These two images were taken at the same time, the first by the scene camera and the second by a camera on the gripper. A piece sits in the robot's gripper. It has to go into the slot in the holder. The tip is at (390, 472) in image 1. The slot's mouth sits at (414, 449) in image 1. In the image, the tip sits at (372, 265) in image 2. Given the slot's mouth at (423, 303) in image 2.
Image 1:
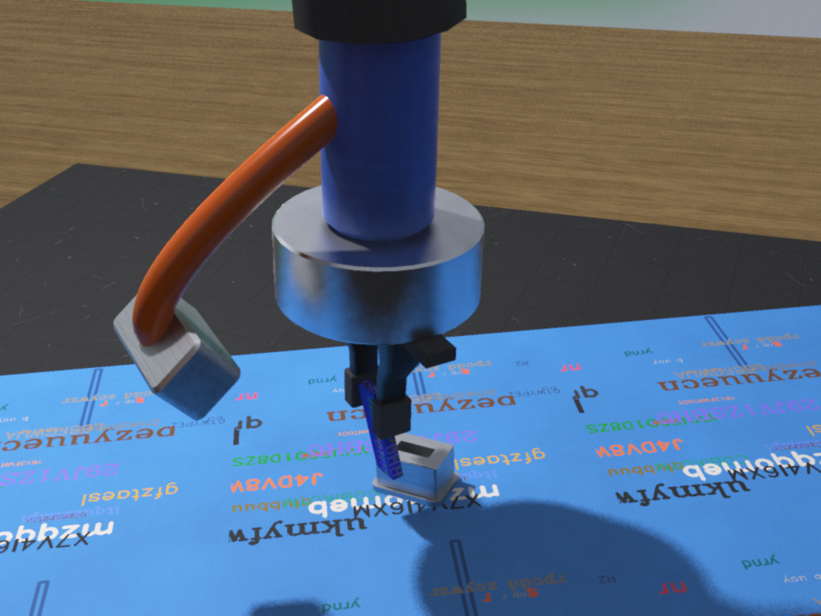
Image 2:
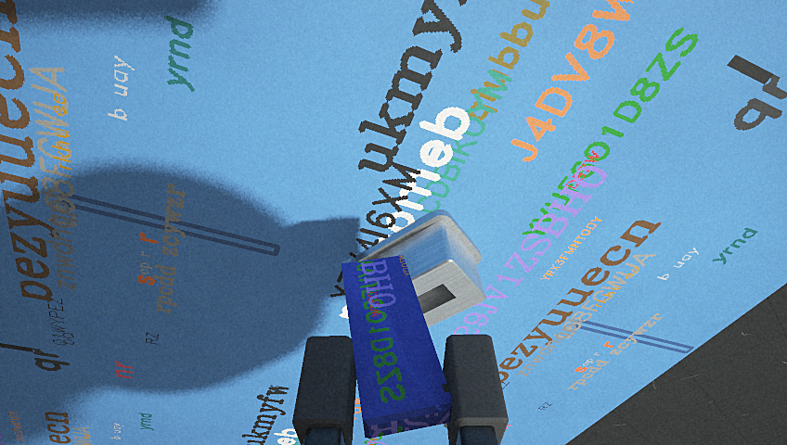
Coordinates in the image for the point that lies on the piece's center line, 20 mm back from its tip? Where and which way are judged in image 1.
(381, 431)
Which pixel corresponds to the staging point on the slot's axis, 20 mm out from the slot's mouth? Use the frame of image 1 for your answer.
(413, 410)
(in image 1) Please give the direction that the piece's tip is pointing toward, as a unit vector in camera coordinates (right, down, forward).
[0.19, 0.89, 0.41]
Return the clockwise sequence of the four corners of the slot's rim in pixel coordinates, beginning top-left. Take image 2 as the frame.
(391, 309), (442, 283), (456, 297), (405, 322)
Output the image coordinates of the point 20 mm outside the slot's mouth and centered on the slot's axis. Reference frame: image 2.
(432, 369)
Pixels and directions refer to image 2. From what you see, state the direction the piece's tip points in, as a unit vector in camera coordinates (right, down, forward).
[-0.19, -0.54, 0.82]
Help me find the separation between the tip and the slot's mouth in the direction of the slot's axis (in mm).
3.4
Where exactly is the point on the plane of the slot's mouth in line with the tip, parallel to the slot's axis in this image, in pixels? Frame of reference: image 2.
(372, 255)
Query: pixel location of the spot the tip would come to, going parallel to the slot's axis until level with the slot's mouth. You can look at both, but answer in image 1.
(390, 478)
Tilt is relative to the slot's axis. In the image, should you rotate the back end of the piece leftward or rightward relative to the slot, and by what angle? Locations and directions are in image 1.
Rightward, 8°
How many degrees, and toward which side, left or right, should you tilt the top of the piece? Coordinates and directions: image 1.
8 degrees, right
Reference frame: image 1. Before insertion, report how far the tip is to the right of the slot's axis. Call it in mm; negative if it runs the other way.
-10.7
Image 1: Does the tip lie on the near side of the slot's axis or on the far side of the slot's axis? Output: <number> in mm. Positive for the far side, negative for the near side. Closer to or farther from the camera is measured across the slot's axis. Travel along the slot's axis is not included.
-20.3
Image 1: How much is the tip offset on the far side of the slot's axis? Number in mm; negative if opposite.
-20.3
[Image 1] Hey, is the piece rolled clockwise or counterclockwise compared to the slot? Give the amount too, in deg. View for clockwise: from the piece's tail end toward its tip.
35 degrees clockwise
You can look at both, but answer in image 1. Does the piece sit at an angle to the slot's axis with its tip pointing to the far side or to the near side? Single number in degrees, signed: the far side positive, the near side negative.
-5
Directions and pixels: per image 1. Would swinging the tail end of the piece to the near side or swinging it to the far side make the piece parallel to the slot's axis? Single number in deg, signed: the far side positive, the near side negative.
-5
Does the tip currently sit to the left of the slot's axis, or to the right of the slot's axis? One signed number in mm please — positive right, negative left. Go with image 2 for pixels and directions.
-12.1
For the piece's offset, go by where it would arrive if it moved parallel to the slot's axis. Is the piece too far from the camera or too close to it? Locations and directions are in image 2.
Too close to the camera, by 19.5 mm.
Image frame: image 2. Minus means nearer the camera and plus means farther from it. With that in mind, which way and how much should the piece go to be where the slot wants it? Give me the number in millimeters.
+19.5 mm
